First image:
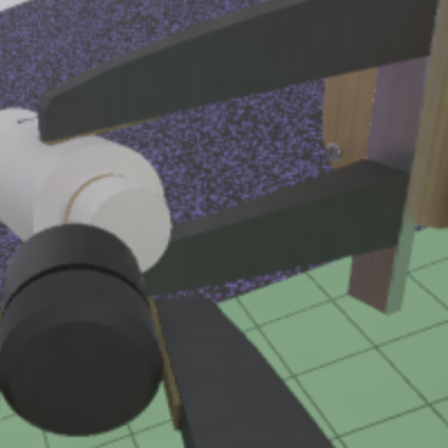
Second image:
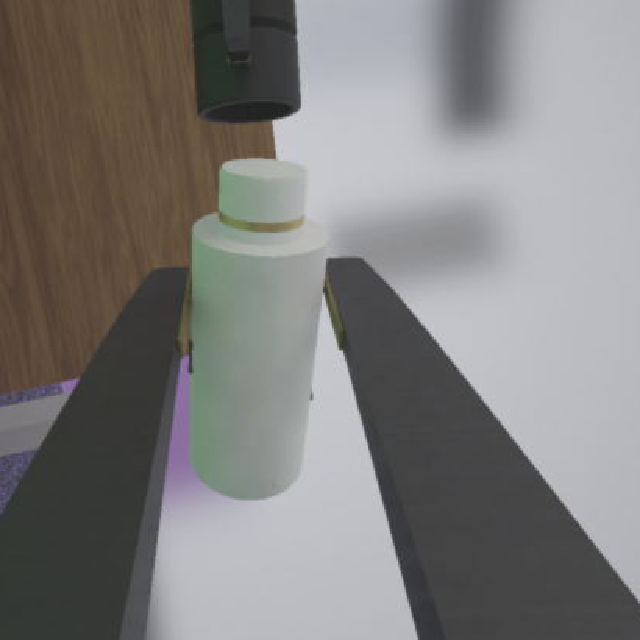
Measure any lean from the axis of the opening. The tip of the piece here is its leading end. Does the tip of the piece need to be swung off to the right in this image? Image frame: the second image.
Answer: No.
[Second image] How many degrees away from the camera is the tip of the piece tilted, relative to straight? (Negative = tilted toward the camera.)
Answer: -20°
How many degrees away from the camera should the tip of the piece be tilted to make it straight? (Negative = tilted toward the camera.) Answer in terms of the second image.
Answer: 20°
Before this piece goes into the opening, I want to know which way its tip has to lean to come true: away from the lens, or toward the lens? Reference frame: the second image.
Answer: Away from the lens
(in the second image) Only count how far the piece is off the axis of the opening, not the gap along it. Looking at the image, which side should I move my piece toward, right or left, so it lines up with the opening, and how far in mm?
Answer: Left, 2 mm
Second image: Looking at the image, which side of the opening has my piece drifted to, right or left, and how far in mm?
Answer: Right, 2 mm
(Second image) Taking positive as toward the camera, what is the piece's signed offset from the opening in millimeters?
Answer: +10 mm
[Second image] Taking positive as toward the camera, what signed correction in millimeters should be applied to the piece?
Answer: -10 mm
